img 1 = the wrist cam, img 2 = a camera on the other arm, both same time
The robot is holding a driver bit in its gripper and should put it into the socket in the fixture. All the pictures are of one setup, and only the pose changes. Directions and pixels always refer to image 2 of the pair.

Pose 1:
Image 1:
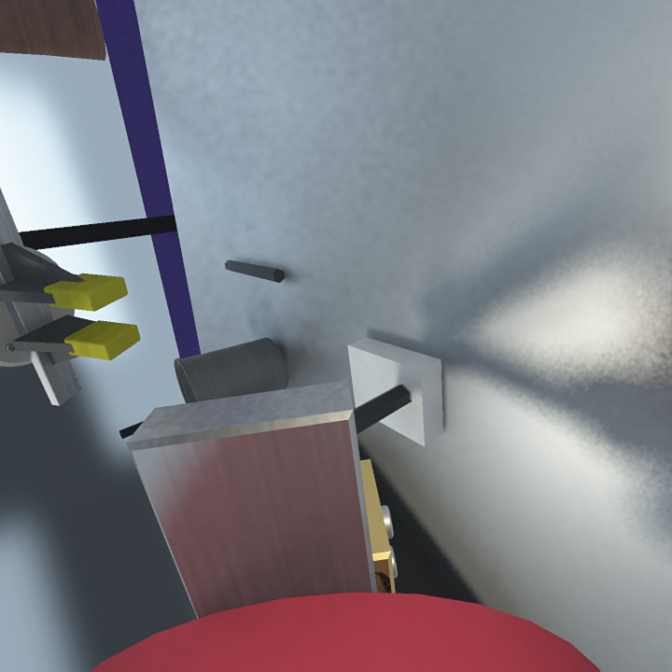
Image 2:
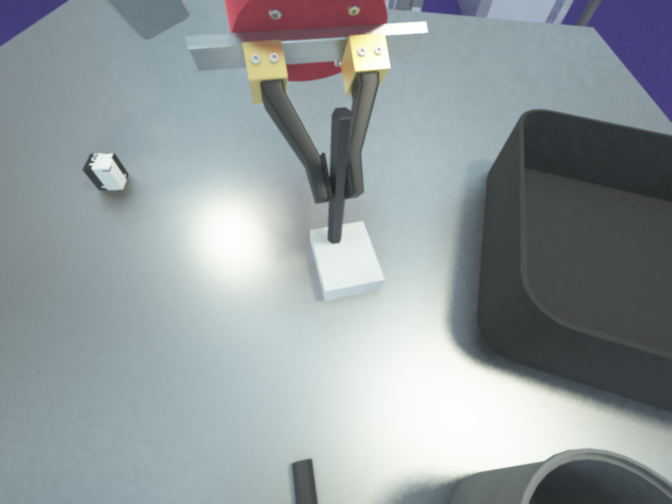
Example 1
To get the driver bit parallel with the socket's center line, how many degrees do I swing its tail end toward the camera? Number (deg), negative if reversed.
0
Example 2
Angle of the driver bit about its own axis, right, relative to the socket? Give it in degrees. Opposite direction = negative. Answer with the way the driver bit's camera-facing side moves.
0
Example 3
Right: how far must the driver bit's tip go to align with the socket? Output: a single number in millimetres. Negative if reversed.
0.0
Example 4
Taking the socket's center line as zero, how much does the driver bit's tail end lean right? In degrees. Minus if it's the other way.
0
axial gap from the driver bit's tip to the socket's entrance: 0.2 mm

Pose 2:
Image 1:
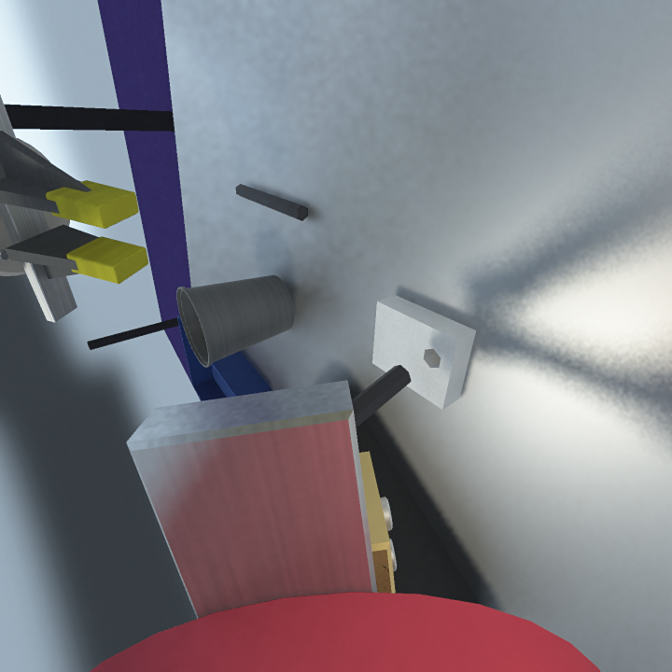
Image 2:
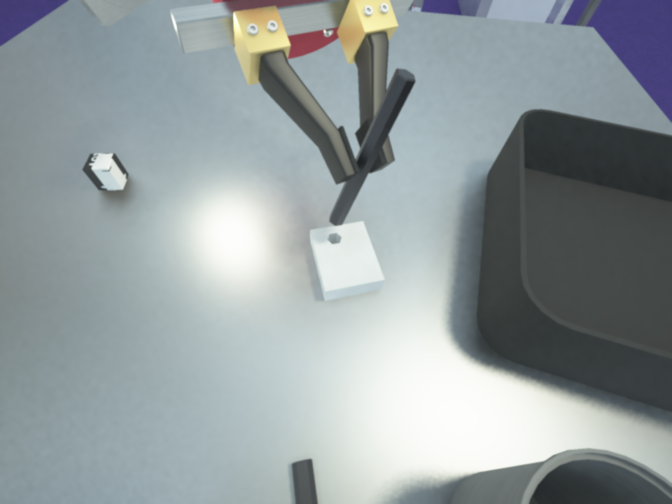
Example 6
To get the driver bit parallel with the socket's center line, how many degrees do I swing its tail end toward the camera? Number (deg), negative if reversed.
4
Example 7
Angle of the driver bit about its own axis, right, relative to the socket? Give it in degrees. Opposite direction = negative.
12
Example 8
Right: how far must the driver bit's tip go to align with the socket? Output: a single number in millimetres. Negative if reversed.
0.0
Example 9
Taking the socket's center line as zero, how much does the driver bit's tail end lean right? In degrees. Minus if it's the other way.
16
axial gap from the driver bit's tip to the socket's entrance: 16.3 mm

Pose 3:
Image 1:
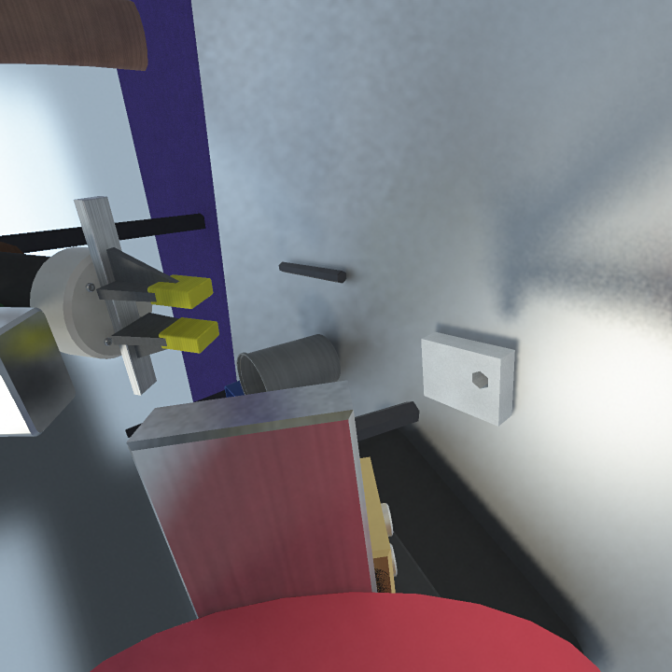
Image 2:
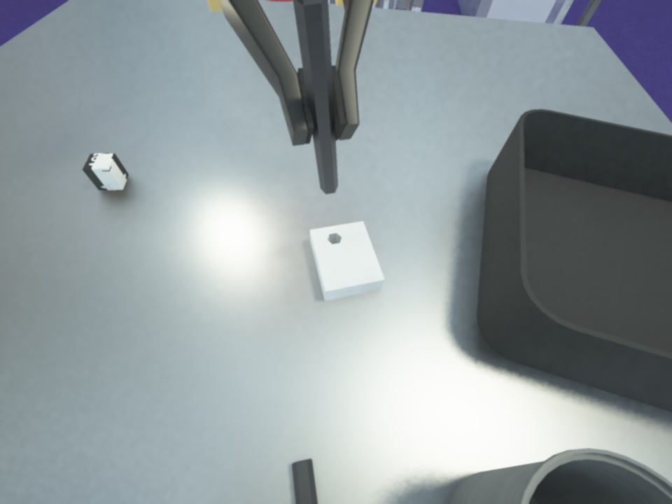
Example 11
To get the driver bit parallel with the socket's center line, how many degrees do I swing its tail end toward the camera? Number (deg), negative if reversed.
-11
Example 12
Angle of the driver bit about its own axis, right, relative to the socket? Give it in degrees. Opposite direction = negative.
-4
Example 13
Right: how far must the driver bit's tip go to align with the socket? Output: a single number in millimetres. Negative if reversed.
4.1
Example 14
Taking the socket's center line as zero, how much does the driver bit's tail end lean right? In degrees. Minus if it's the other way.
-4
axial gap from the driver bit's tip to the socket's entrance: 43.3 mm
